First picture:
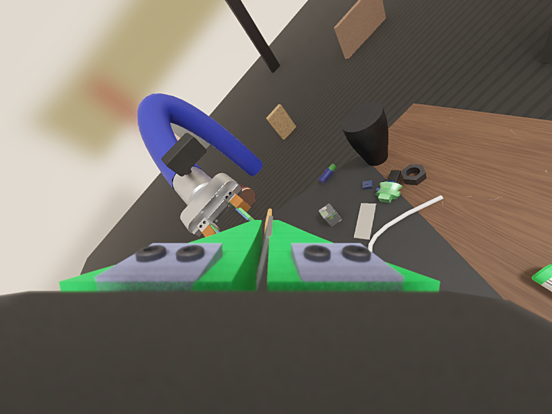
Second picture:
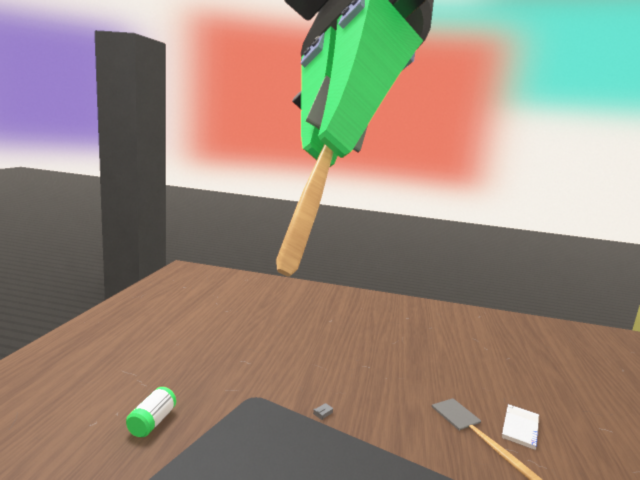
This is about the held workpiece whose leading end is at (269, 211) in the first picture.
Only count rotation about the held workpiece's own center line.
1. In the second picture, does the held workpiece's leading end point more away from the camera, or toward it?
toward

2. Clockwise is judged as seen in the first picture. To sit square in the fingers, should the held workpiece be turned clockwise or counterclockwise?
counterclockwise

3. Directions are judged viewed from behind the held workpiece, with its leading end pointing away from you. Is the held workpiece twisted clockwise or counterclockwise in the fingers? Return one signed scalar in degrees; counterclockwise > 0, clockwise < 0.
-14

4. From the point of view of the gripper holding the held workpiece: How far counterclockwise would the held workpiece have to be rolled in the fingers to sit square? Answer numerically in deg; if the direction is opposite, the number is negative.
14
